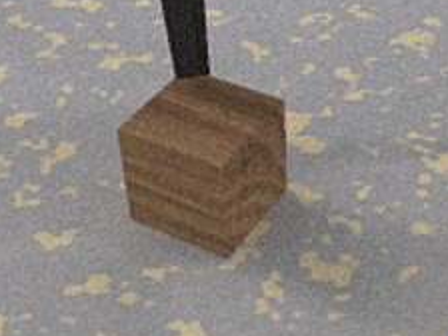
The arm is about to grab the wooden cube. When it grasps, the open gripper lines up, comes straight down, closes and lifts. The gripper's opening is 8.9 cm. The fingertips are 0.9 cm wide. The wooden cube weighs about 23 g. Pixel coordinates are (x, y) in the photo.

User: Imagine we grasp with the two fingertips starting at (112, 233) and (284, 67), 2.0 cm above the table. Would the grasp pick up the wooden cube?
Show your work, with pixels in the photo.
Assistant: Way in: clear.
The fingers overlap it by 1.4 cm from their tips.
Width at the pads: 3.3 cm
Once gripped, the pads press on it head-on.
Weight: about 23 g
Center of mass: (206, 161), 0.3 cm horizontally from the middle of where it's gripped
The pads can hold that.
Answer: Yes.
